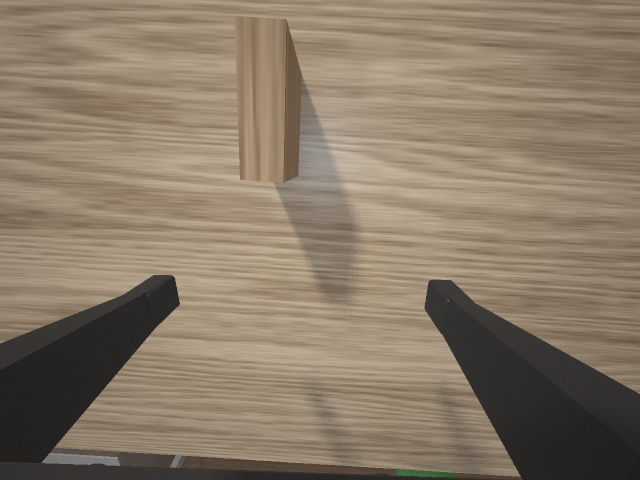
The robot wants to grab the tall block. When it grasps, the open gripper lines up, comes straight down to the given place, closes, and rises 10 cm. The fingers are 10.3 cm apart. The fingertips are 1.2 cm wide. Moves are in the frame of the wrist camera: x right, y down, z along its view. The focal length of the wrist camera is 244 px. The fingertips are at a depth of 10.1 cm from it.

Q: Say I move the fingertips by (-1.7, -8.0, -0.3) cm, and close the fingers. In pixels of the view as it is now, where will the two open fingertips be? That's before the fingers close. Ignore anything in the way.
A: (131, 95) and (386, 95)

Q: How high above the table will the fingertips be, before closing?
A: 6.4 cm

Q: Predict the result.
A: The fingers miss it, and close on air.

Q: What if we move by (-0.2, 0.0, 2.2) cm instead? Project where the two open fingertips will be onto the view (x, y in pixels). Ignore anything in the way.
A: (198, 281) and (401, 285)

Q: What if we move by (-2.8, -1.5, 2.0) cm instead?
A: (145, 251) and (350, 254)

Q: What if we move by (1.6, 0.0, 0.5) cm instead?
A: (221, 288) and (457, 292)

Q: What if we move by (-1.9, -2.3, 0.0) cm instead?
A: (133, 235) and (380, 238)
